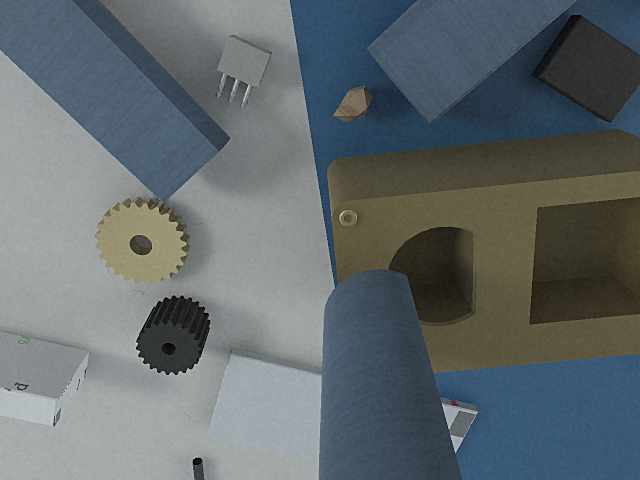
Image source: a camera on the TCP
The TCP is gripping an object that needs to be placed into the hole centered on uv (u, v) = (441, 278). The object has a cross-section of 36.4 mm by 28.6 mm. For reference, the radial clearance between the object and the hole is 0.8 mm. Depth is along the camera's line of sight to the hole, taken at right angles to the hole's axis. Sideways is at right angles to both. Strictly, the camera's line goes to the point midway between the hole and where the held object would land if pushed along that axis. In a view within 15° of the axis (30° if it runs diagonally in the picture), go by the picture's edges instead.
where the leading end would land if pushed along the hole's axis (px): (374, 301)

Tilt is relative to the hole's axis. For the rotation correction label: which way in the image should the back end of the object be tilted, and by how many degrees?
Right, 2°

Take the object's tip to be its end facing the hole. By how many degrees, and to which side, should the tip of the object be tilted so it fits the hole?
2° to the left
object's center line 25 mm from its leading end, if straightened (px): (387, 363)
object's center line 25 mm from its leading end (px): (384, 363)

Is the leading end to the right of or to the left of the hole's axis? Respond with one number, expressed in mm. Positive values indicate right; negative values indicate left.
-25
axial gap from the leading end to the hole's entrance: 10 mm
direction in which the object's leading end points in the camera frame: [0.02, -0.41, 0.91]
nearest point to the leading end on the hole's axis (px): (449, 292)
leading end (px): (377, 317)

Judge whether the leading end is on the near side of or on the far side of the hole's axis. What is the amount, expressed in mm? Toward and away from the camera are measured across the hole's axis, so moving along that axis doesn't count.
1 mm to the far side
